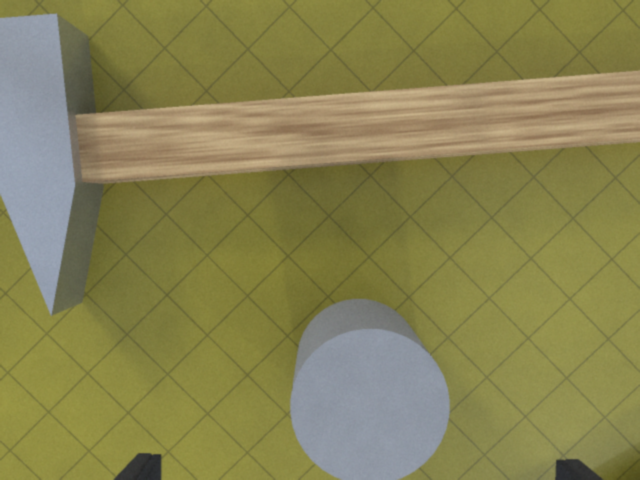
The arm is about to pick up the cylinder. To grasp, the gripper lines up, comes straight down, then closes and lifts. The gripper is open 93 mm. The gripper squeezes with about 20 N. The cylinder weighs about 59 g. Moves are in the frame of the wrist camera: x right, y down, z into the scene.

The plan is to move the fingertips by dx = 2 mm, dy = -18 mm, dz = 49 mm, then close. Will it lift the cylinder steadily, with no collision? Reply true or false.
true
